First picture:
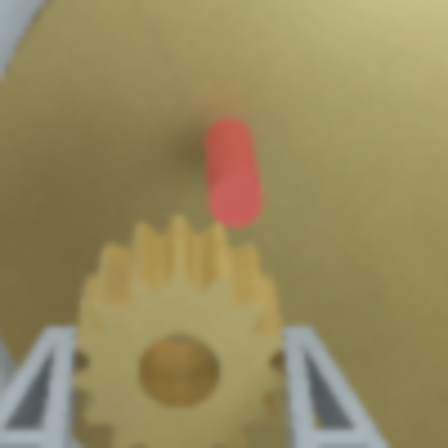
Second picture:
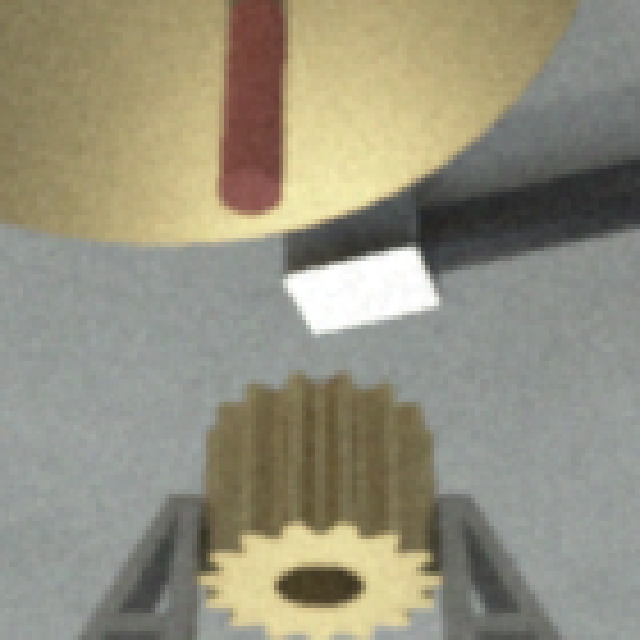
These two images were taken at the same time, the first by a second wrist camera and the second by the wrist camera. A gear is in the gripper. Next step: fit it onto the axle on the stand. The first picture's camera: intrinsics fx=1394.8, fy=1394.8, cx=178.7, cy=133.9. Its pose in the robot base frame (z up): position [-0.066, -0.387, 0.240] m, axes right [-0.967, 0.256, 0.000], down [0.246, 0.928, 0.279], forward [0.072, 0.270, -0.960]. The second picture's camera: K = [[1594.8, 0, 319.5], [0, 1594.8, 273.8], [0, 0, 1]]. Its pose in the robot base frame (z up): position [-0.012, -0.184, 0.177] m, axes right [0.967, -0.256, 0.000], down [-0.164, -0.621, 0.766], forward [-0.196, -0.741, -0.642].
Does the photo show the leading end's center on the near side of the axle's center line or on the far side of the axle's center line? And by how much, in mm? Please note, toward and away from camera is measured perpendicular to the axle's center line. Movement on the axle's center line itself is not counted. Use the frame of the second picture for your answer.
2 mm to the near side
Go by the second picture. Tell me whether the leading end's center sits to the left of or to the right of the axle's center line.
right
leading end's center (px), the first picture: (179, 307)
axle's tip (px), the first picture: (235, 201)
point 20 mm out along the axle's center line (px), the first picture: (241, 250)
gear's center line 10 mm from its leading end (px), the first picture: (179, 342)
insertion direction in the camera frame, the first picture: [0.00, -0.28, 0.96]
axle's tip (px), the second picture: (250, 194)
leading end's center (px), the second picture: (320, 437)
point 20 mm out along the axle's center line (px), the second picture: (246, 323)
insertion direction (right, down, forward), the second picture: [0.00, -0.77, 0.64]
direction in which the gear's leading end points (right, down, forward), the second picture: [0.00, -0.77, 0.64]
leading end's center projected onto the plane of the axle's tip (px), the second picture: (320, 186)
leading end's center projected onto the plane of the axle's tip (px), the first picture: (179, 209)
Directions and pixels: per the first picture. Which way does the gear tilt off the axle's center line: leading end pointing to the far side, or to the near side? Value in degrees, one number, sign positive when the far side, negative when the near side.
0.0
